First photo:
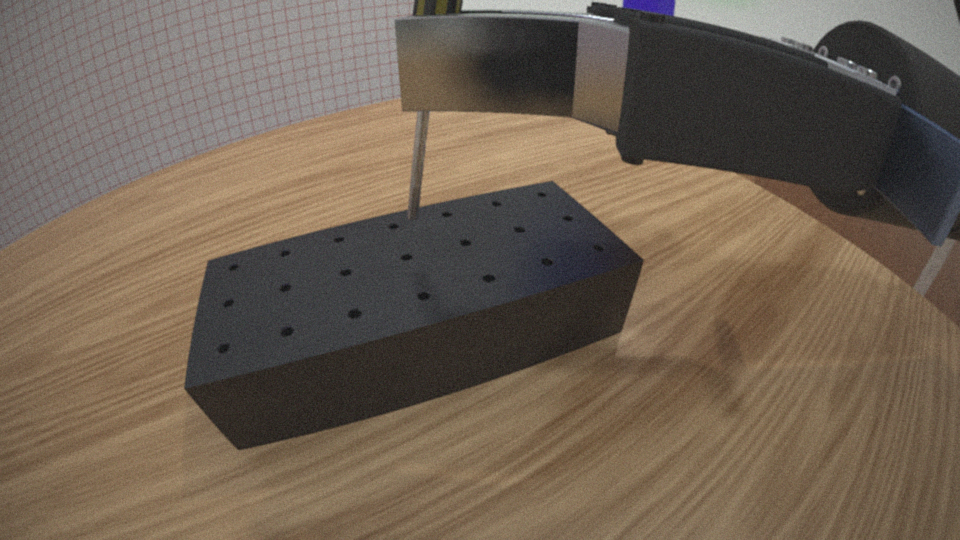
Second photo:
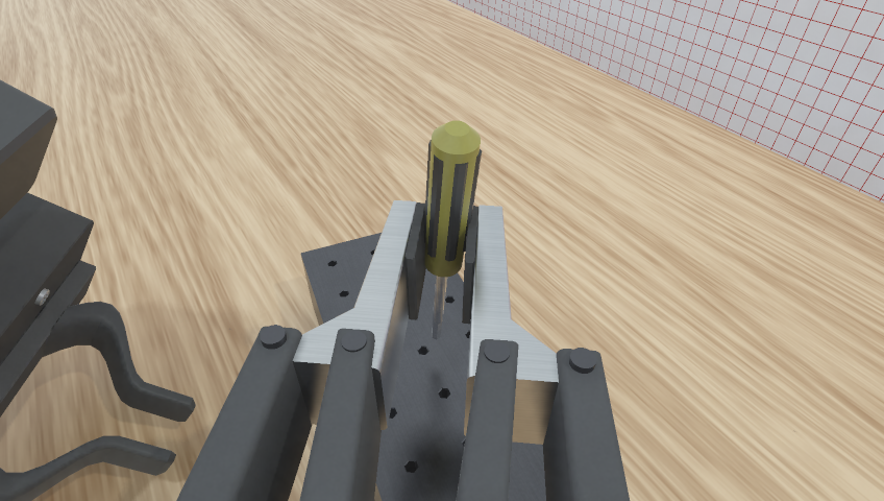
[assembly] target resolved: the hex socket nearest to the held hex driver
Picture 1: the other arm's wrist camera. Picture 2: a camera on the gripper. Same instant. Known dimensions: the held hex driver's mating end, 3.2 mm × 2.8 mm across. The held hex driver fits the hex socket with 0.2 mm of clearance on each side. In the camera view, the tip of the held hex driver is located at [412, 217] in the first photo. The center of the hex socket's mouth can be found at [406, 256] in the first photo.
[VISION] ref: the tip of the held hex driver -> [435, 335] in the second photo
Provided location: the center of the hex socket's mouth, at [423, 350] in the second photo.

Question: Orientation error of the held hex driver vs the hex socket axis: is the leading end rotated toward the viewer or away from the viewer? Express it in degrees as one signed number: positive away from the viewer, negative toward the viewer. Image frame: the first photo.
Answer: -1

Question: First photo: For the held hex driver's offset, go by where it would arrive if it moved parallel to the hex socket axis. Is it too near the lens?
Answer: No

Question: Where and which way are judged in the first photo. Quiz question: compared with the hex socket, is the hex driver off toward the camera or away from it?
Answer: Away from it

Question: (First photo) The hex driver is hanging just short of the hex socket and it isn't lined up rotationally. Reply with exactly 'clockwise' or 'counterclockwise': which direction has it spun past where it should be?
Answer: clockwise
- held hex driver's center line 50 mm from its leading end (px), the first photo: [432, 39]
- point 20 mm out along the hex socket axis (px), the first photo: [398, 196]
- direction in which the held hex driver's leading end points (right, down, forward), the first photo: [-0.16, 0.80, 0.58]
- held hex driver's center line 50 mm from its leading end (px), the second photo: [446, 236]
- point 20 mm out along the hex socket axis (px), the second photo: [421, 311]
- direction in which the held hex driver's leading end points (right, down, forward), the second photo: [-0.06, 0.63, 0.77]
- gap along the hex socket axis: 10.6 mm
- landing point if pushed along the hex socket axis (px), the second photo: [435, 355]
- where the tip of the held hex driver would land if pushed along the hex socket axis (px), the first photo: [416, 247]

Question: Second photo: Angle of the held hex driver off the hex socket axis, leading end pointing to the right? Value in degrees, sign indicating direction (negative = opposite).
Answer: -3
